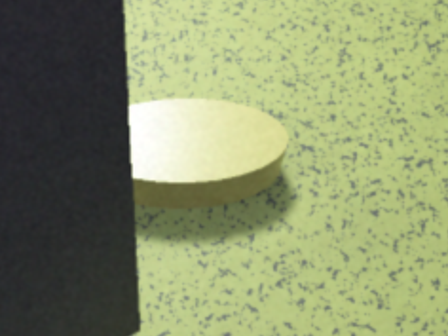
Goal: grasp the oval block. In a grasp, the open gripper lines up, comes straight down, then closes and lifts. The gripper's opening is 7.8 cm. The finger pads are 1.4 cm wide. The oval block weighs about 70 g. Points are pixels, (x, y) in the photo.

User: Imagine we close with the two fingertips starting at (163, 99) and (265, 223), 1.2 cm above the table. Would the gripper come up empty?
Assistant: No
